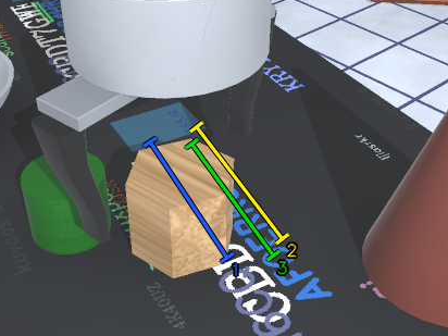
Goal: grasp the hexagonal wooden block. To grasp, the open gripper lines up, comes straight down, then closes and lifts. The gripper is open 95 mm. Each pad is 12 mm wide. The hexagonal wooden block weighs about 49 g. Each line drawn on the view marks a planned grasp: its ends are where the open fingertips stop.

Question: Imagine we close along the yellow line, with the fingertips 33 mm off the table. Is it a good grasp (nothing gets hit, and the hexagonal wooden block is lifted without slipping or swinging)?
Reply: No.
